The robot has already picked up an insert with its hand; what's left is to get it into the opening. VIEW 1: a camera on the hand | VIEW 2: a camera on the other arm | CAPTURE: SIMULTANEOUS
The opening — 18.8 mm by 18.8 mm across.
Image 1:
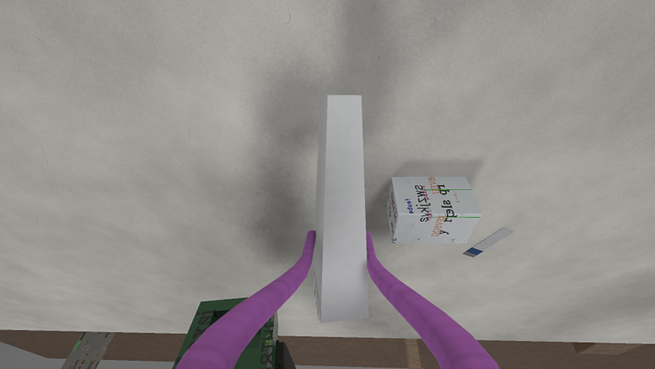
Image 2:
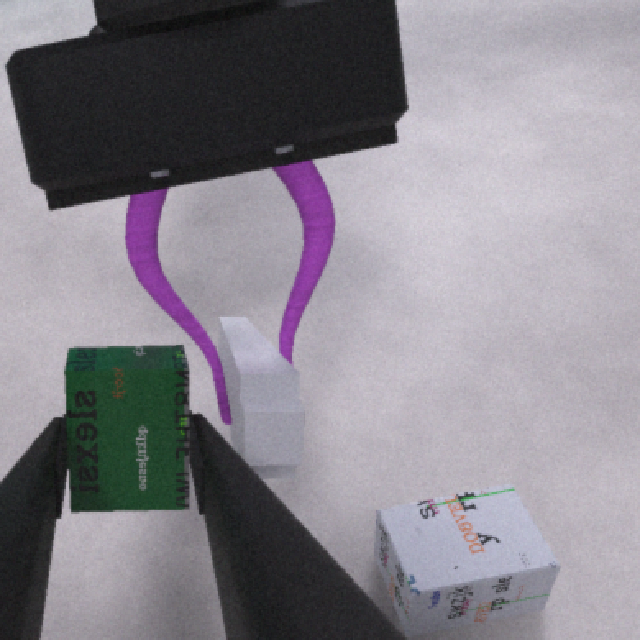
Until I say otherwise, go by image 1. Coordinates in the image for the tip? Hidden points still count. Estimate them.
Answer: (337, 303)

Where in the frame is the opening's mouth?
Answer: (234, 327)

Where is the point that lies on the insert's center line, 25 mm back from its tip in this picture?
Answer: (337, 248)

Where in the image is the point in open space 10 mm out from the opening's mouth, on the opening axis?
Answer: (231, 305)

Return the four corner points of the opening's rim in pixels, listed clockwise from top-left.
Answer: (214, 311), (263, 306), (258, 347), (199, 353)

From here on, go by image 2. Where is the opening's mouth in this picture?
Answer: (132, 424)

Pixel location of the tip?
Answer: (273, 438)

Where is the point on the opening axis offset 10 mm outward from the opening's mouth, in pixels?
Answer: (131, 407)

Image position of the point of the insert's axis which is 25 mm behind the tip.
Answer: (256, 399)

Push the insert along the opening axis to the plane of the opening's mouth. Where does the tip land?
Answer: (274, 440)

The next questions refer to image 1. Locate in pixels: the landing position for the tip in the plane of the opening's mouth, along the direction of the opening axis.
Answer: (337, 305)

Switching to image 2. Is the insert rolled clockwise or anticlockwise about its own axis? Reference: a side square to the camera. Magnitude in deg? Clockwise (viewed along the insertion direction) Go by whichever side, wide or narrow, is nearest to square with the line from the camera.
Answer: 23° anticlockwise

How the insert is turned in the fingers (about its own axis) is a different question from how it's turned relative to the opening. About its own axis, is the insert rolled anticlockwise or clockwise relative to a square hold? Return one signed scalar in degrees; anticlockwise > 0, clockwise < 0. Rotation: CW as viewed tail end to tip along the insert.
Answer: 10

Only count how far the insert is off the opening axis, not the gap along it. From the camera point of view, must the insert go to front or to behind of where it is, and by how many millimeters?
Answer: To front, 13.7 mm

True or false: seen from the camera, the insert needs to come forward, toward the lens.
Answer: True

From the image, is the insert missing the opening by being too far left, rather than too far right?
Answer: No

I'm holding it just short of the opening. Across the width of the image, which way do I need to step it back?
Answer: To the left.
